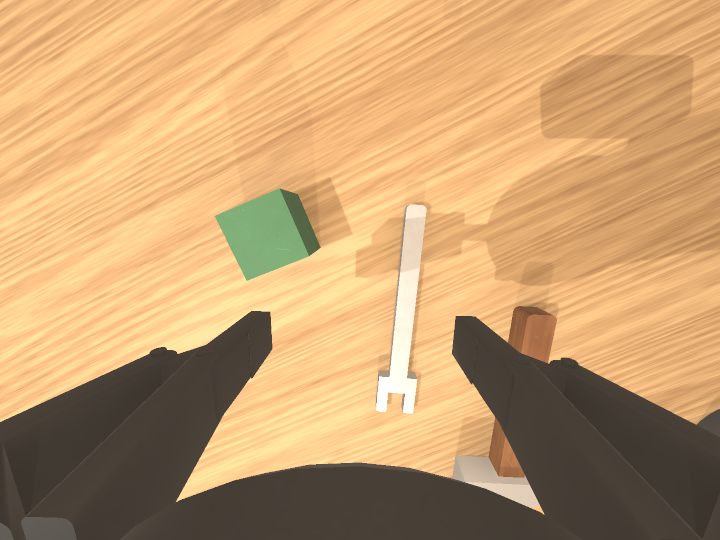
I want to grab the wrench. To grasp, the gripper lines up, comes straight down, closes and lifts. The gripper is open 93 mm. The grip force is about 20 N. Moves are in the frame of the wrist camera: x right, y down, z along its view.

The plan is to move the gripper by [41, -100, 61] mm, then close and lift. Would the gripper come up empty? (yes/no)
yes
